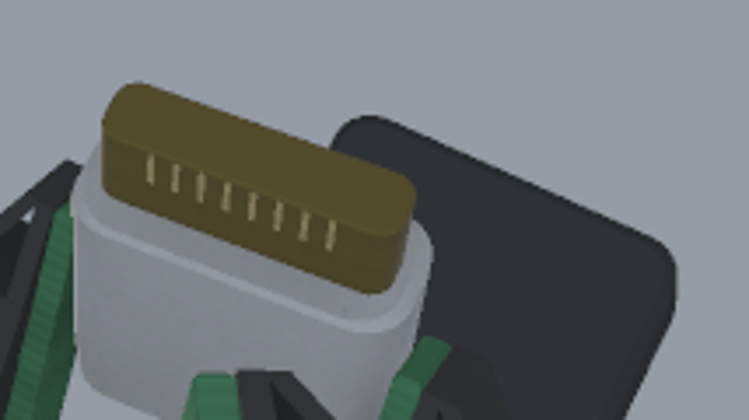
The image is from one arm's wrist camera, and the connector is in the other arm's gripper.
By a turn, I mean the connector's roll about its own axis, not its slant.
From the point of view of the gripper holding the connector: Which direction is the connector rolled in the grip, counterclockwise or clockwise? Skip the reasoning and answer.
Clockwise
